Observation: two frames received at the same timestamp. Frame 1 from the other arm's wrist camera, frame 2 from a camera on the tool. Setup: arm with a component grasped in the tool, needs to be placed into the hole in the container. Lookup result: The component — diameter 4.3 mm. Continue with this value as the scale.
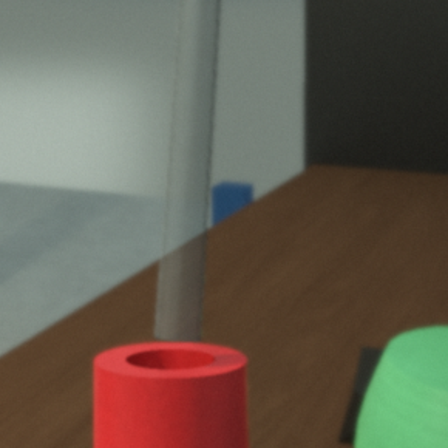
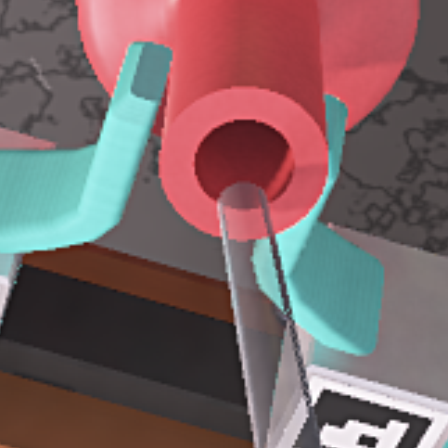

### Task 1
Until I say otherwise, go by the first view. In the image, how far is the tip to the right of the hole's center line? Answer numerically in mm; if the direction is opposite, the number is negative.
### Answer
+0.7
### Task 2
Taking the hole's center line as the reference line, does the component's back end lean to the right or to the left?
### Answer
Right
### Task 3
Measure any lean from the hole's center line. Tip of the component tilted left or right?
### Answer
Left
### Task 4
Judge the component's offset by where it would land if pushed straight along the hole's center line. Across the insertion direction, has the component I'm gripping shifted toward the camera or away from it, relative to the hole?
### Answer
It has shifted toward the camera.
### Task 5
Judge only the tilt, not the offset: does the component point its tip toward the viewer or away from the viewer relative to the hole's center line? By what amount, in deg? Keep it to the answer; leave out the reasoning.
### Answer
Toward, 4 deg
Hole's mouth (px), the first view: (170,358)
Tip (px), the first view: (177,338)
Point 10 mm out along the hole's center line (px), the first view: (169,250)
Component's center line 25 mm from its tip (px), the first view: (195,72)
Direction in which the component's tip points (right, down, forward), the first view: [-0.07, 0.97, -0.23]
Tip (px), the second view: (242,205)
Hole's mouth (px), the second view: (244,164)
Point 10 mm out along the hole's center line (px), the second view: (242,226)
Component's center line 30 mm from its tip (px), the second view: (282,415)
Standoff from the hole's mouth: 2.3 mm
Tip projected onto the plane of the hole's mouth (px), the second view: (243,191)
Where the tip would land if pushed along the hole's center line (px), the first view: (178,365)
